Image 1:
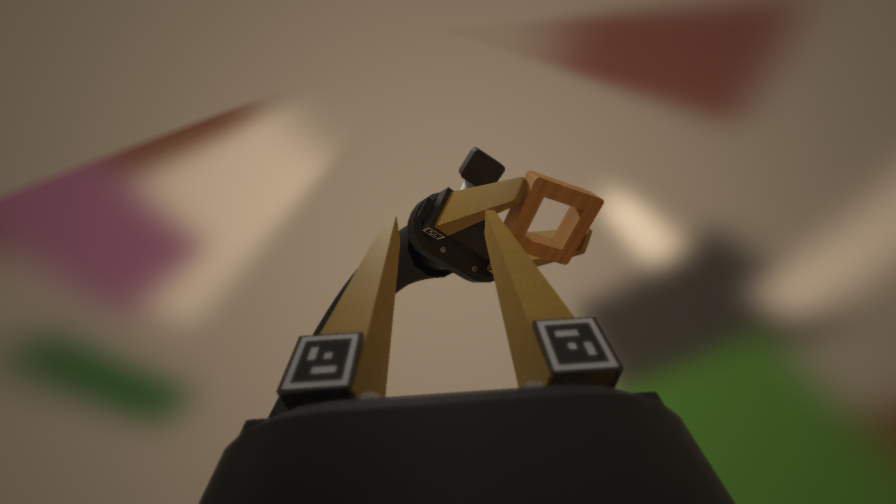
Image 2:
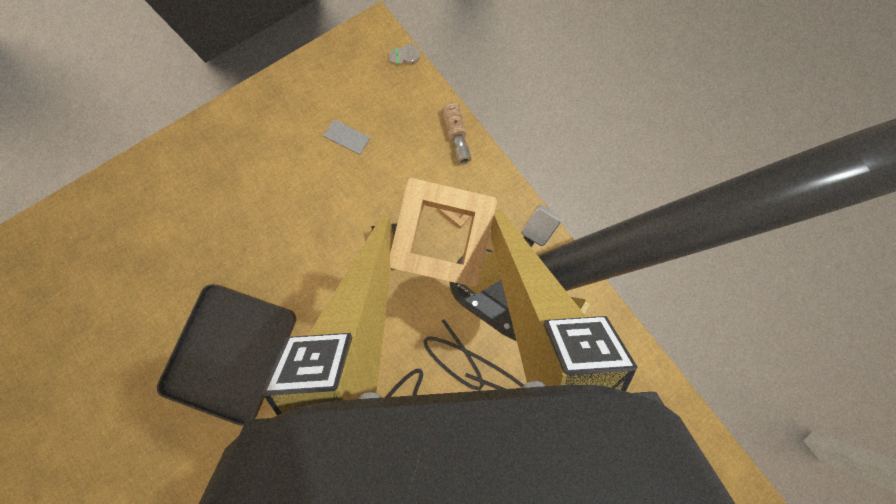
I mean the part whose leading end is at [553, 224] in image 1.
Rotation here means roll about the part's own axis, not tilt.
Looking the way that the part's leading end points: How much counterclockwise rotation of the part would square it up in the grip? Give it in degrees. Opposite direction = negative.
16
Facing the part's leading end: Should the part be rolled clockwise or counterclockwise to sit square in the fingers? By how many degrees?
clockwise, 16 degrees
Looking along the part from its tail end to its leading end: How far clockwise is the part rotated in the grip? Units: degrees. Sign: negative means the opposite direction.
16
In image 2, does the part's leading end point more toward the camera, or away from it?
away
